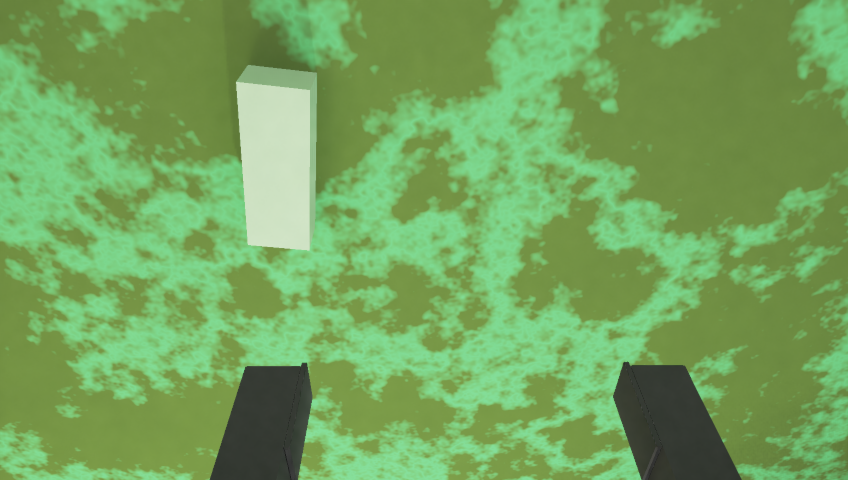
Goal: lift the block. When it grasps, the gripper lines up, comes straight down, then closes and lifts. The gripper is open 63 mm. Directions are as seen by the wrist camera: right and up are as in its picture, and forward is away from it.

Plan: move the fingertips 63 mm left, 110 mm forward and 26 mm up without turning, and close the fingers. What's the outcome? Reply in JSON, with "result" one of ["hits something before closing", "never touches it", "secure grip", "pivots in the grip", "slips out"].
{"result": "secure grip"}
